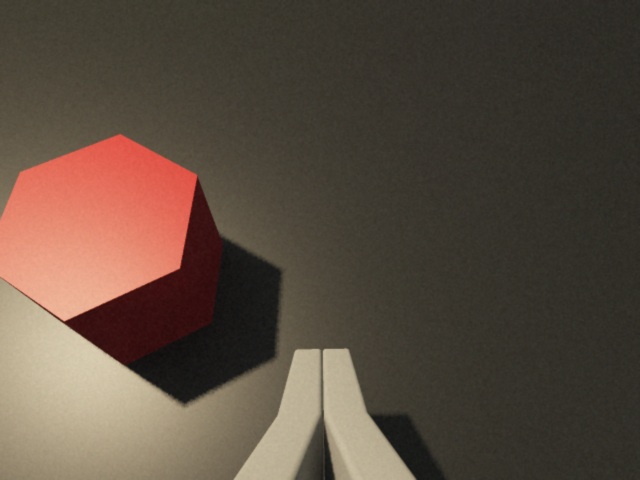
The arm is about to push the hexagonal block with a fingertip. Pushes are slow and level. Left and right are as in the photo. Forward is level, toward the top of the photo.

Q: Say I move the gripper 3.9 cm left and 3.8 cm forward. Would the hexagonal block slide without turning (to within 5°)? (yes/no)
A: no
